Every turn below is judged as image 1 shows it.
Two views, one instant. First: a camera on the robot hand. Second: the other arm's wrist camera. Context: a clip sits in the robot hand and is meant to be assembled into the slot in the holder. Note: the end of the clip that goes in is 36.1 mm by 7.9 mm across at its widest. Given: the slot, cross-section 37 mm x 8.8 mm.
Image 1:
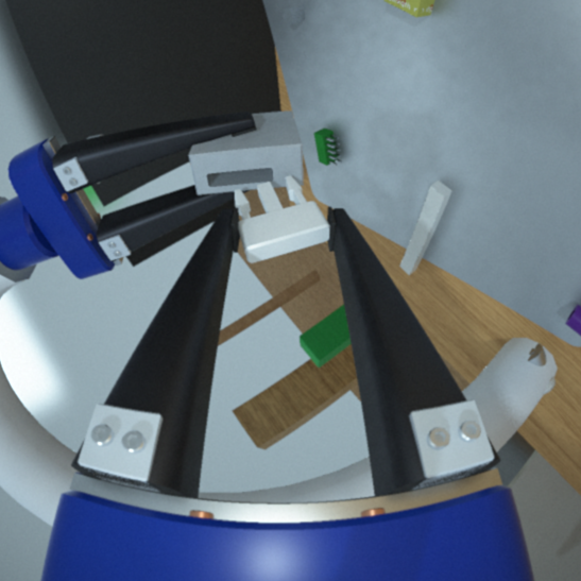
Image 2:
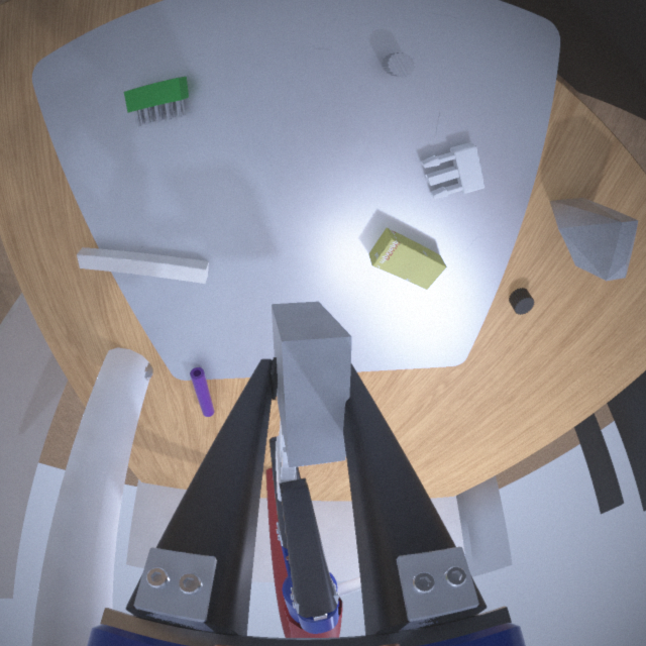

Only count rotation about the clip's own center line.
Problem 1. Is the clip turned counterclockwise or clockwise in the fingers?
Counterclockwise

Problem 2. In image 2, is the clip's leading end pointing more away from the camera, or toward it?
Toward
